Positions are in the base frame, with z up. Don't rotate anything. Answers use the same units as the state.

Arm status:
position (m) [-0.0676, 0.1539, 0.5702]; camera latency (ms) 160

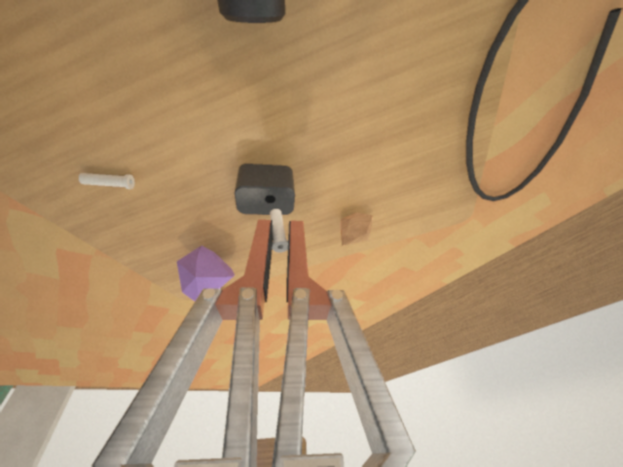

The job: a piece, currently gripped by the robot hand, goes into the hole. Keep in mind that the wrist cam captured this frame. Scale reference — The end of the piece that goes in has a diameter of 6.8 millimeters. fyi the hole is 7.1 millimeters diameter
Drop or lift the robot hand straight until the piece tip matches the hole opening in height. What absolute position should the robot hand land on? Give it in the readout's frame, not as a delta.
[-0.0676, 0.1539, 0.5582]

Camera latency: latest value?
160 ms
